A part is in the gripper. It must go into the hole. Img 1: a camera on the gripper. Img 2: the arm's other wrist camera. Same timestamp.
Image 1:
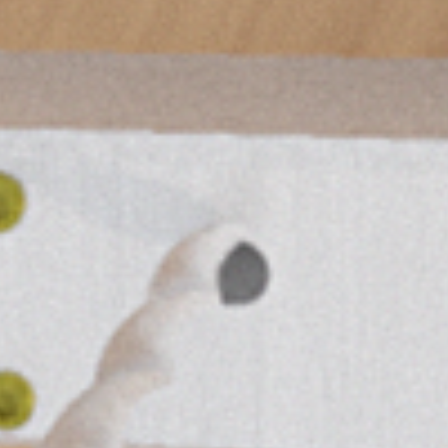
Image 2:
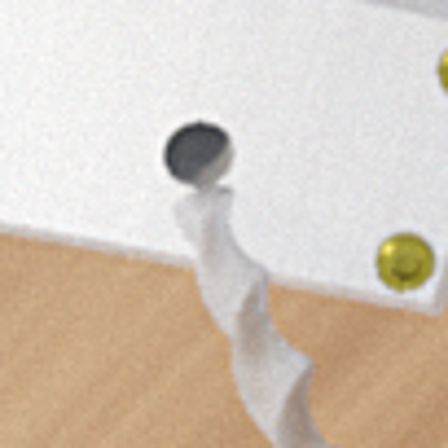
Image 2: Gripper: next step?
Tilt the part's tail end 5.3° to the left and 2.0° nearer to the camera, pivoting on its leading end. Move the part 4 mm nearer to the camera. Then slide it straight in.
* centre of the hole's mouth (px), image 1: (233, 272)
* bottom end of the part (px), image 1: (215, 240)
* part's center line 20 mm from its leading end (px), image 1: (152, 342)
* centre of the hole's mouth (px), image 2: (198, 154)
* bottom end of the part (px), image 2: (203, 201)
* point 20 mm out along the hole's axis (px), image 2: (221, 266)
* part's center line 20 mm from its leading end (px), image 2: (253, 321)
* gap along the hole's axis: 2 mm
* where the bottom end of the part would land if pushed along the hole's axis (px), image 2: (201, 193)
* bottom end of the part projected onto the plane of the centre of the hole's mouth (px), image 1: (218, 233)
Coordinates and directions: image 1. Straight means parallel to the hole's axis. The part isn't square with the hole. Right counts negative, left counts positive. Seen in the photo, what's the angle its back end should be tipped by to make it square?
-5.2°
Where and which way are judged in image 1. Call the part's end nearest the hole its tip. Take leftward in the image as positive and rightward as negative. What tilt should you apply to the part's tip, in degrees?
5.2°
